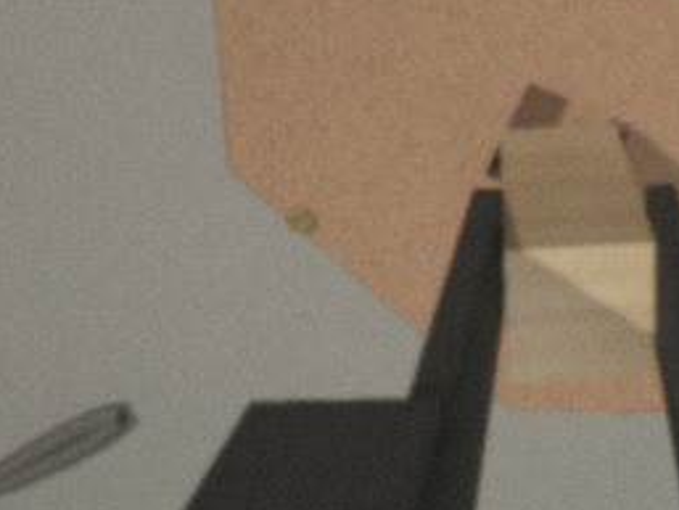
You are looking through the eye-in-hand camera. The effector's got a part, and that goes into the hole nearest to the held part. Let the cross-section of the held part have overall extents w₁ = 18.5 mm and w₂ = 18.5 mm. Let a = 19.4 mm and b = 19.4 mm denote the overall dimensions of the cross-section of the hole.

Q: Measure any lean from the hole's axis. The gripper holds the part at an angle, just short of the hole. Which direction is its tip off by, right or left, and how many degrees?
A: Left, 4 degrees

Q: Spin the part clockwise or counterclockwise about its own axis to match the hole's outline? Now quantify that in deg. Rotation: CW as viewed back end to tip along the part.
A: Clockwise, 26°

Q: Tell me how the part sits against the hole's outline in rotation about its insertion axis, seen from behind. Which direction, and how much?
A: Counterclockwise, 26 degrees

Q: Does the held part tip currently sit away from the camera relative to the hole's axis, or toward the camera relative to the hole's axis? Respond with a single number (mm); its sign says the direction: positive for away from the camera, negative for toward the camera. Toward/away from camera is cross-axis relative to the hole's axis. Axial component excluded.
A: +0.1

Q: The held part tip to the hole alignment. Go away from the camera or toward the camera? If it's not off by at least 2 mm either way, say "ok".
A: ok

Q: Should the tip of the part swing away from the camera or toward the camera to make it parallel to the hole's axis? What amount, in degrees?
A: Toward, 6°

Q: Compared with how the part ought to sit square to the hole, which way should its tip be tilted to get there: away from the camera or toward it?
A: Toward it

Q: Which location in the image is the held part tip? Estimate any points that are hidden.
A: (559, 181)

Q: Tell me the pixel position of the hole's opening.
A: (557, 150)

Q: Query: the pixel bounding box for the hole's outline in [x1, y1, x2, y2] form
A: [483, 82, 633, 215]

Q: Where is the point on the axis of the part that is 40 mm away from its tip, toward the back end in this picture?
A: (580, 307)

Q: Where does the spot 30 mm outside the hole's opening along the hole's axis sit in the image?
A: (556, 248)

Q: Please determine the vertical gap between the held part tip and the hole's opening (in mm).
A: 10.2 mm

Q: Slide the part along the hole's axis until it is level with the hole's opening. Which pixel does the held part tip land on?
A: (559, 151)

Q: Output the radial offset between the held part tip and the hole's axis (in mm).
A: 0.3 mm
